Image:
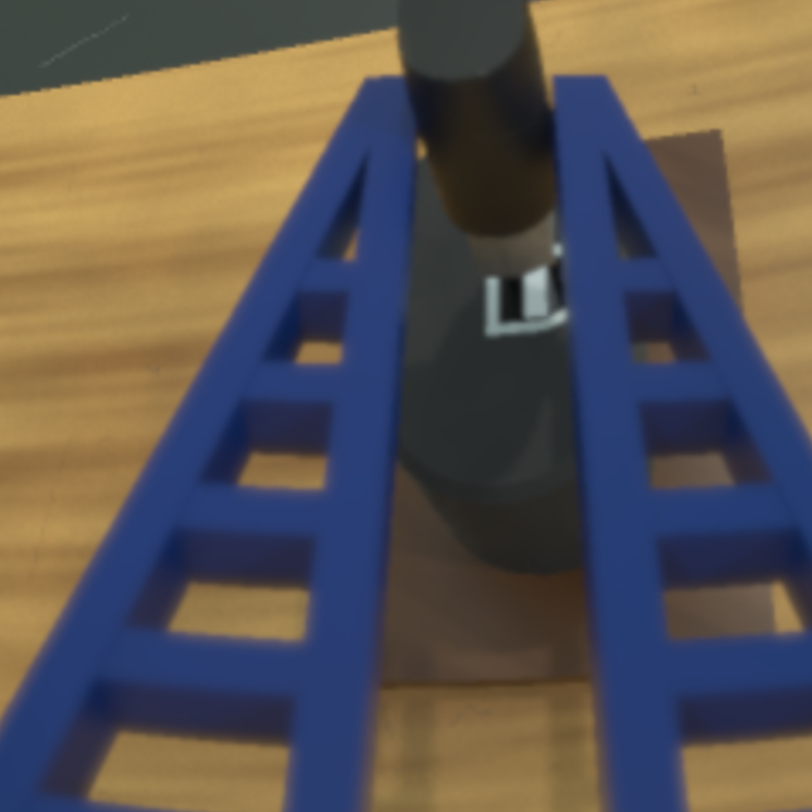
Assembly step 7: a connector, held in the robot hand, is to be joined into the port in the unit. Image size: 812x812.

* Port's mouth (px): [534, 286]
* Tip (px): [517, 243]
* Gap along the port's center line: 8.7 mm
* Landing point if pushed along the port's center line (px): [534, 285]
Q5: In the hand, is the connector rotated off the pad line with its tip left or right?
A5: Right
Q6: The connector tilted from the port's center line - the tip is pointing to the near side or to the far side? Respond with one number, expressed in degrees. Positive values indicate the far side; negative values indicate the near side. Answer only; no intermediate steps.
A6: 1
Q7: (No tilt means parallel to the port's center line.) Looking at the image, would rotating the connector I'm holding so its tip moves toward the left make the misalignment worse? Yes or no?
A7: Yes
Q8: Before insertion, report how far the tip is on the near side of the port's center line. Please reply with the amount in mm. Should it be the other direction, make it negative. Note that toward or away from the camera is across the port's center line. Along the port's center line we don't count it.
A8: -0.1
